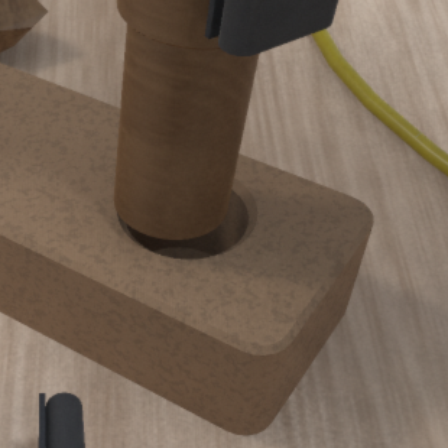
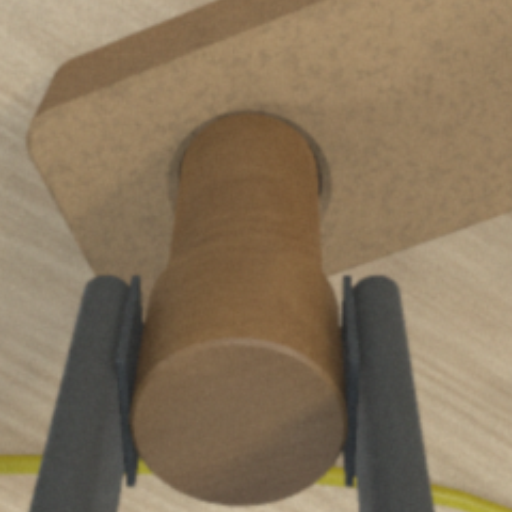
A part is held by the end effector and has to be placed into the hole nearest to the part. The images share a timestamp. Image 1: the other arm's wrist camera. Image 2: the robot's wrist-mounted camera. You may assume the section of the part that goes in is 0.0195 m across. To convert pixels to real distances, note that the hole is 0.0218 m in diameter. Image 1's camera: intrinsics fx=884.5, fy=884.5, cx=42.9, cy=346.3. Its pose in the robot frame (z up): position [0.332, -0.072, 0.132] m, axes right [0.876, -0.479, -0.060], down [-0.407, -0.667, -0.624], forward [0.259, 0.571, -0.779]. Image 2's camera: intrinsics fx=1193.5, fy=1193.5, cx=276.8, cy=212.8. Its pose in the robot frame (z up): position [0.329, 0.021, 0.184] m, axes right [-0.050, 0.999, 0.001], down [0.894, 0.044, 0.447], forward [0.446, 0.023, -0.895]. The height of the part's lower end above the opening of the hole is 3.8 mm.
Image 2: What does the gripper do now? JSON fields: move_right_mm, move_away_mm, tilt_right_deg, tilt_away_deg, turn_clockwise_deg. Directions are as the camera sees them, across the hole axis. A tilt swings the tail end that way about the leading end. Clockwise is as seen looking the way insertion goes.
{"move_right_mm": 0.1, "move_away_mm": 3.7, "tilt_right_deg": 0, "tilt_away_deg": -4, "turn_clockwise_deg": 0}
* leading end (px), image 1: x=170, y=201
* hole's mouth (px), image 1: x=186, y=209
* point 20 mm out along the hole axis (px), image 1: x=195, y=115
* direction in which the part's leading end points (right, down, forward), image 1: [0.00, 0.65, 0.76]
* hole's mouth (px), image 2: x=249, y=187
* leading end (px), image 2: x=249, y=174
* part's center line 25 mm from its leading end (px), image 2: x=245, y=269
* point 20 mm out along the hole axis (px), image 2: x=246, y=250
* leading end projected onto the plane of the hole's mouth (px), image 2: x=249, y=164
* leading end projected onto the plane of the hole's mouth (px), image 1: x=169, y=217
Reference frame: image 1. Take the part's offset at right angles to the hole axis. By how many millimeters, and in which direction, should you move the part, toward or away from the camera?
2 mm away from the camera
